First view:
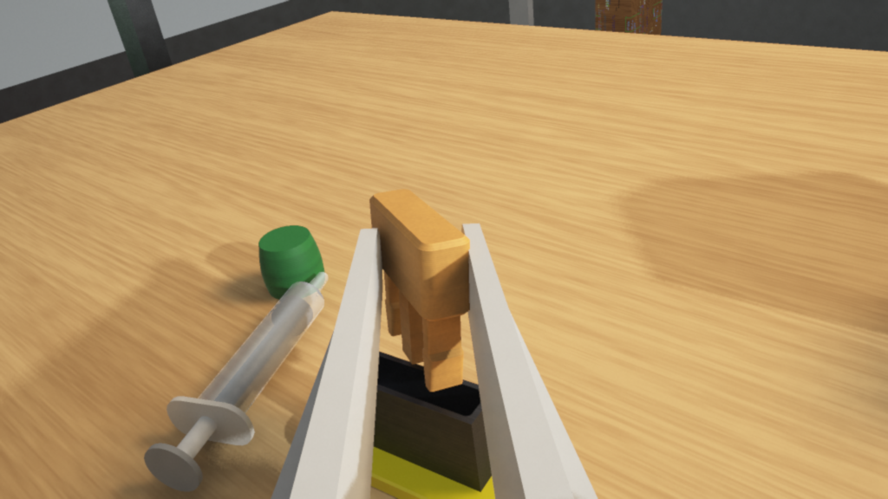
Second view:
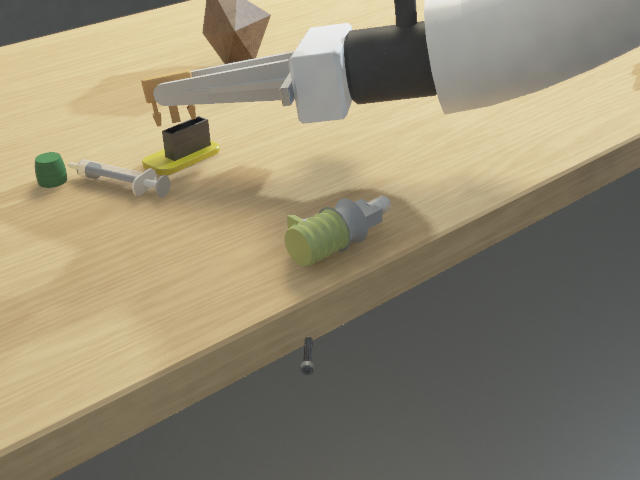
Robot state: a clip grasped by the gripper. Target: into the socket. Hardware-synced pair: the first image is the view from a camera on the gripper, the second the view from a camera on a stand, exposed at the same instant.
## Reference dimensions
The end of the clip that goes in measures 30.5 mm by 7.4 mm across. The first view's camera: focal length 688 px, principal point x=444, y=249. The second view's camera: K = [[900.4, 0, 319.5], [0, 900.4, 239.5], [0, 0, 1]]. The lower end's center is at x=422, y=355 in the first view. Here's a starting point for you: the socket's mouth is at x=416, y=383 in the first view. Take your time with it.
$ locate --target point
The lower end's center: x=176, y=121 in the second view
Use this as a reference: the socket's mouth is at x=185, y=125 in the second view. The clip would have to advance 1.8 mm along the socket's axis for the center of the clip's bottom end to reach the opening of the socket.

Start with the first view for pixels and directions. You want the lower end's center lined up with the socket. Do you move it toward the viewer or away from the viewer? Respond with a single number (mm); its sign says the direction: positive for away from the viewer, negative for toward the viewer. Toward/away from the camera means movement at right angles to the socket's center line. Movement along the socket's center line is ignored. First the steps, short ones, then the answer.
The first view: lower end at x=422, y=355, socket at x=416, y=383
The second view: lower end at x=176, y=121, socket at x=185, y=125
Let g be the gap along the axis, d the offset away from the first view's camera, and s the offset to the right in the first view
s ≈ 2.5 mm
In the first view it looks 5.7 mm out along the axis: 0.75 g + 0.66 d - 0.01 s = 5.7
In the second view it looks -5.9 mm across the axis (right is positive): -0.98 d + 0.21 s = -5.9
Solving: g = 1.9 mm, d = 6.6 mm
Answer: -6.6
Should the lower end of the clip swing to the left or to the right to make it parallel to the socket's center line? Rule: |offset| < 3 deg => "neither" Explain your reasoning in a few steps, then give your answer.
Lower end at x=422, y=355
30 mm back along its center line: x=416, y=229
If it were straight, that would be at x=402, y=239
The difference has a component of 15.4 px to the right
At about 4.95 px/mm, that's 15.4 / 4.95 = 3.1 mm
Its top leans asin(3.1 / 30) = 6° that way, so its lower end points to the left
Answer: right
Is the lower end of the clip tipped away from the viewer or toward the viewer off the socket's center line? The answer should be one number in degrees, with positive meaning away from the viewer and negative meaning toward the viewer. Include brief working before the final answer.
If it were straight, the clip would be seen about 51° from end-on
It's seen about 58° from end-on
Its top leans 58 - 51 = 7° away from the viewer, so its lower end points toward the viewer
Answer: -7
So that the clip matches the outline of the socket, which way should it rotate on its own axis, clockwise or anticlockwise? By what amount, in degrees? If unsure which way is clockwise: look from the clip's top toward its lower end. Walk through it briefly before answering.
Across its lower end, its midline runs from x=407, y=359 to x=438, y=351
Matched to the socket, that would run from x=413, y=363 to x=432, y=347
So it's rolled about 34° clockwise
Answer: anticlockwise, 34 deg
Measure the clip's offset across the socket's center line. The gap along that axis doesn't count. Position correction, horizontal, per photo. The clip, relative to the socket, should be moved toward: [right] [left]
Left
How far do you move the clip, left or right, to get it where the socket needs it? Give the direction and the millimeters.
2.5 mm left
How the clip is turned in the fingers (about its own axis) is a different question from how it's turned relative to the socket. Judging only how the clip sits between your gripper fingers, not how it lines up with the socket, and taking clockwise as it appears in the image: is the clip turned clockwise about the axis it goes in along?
No
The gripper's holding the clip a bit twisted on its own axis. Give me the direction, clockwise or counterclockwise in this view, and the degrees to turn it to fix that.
Clockwise, 20°
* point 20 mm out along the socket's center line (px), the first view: x=402, y=308
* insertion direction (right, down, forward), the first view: [0.12, 0.85, 0.52]
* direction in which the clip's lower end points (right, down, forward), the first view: [0.03, 0.92, 0.40]
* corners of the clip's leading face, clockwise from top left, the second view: x=156, y=124, x=195, y=116, x=195, y=118, x=157, y=126
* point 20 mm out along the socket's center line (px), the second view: x=182, y=98
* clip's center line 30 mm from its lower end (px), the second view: x=166, y=80
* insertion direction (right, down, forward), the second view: [0.04, 0.86, 0.51]
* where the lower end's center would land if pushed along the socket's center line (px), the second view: x=176, y=123
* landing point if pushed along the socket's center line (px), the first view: x=424, y=361
